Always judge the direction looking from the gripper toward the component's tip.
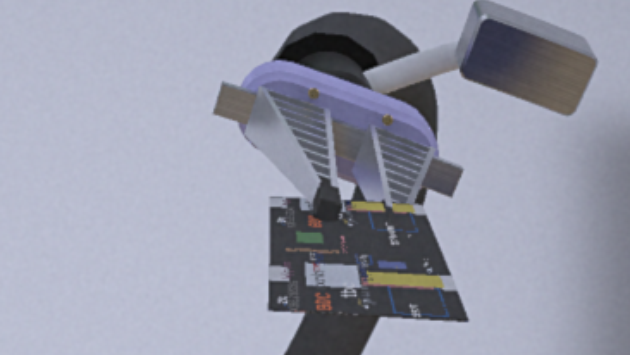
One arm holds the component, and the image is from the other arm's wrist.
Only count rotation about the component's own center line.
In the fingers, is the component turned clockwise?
Yes

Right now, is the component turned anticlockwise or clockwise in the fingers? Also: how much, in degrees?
Clockwise, 17°
